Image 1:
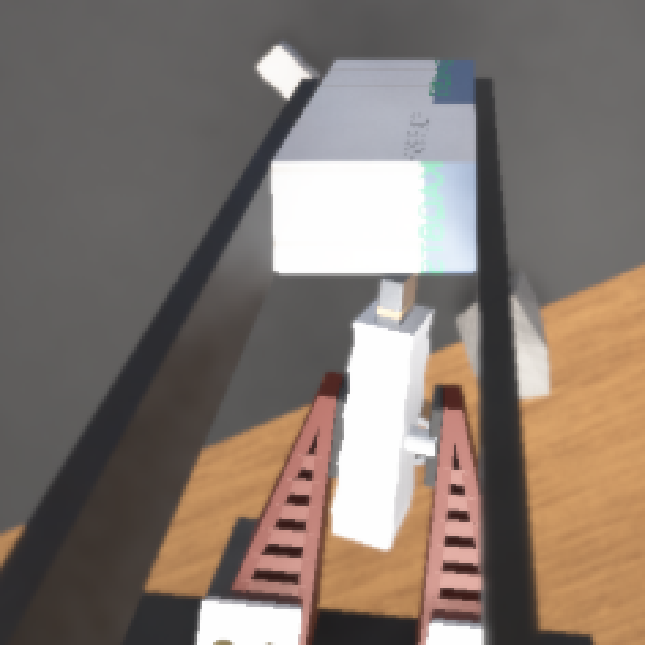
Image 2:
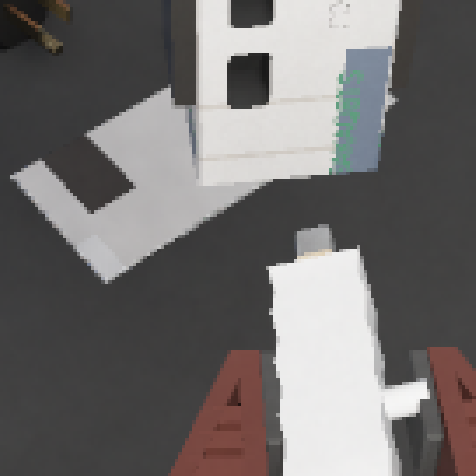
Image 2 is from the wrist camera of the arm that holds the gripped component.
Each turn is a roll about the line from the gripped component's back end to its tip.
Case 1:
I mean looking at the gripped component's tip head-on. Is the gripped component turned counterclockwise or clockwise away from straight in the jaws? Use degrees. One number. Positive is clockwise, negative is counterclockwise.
16

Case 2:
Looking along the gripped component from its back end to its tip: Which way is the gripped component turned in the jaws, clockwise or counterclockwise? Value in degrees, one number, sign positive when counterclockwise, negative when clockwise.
16

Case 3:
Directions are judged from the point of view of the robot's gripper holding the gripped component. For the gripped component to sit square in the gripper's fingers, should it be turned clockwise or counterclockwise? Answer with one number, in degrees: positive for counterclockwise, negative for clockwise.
-16
